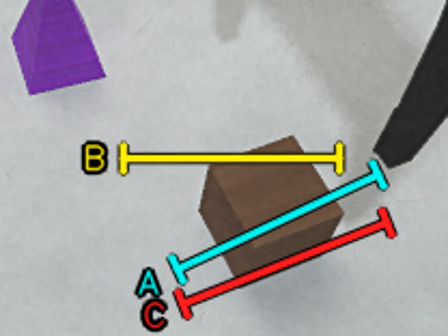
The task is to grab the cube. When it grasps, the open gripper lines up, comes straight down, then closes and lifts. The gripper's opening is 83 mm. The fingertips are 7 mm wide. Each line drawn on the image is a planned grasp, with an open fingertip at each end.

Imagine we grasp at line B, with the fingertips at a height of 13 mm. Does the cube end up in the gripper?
No.
